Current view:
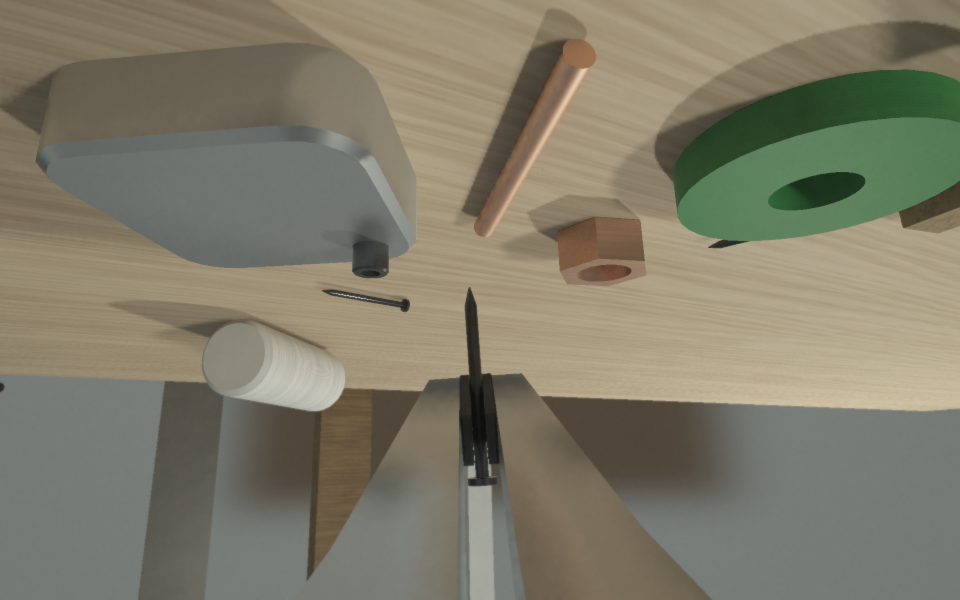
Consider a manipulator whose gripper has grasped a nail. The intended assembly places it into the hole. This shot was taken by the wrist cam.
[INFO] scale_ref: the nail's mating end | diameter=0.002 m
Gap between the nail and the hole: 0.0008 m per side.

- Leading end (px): x=469, y=287
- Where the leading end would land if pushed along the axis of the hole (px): x=468, y=243
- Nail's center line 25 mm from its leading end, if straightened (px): x=472, y=451
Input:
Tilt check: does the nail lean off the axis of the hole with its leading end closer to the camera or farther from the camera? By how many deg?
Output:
Closer, 3 degrees
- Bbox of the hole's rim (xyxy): [360, 270, 380, 276]
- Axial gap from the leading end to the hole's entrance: 0.0075 m
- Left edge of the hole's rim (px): x=360, y=273
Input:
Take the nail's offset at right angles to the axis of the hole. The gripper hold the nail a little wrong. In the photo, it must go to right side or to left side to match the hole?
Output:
Left side
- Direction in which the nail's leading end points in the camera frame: [-0.07, -0.97, 0.21]
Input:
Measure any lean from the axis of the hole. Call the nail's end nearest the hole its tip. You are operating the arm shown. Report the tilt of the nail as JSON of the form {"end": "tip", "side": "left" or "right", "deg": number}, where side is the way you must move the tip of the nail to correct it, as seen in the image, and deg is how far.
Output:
{"end": "tip", "side": "right", "deg": 3}
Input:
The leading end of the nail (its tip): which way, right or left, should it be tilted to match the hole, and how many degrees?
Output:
Right, 3°
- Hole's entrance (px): x=370, y=273
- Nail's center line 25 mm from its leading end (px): x=480, y=450
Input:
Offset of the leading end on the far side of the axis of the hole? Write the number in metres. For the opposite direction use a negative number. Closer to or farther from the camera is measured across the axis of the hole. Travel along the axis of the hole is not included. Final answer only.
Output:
-0.0162
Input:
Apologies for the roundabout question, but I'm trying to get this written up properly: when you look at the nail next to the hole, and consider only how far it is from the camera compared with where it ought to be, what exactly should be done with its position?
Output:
Move it farther from the camera
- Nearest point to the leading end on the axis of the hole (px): x=369, y=312
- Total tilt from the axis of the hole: 4 degrees
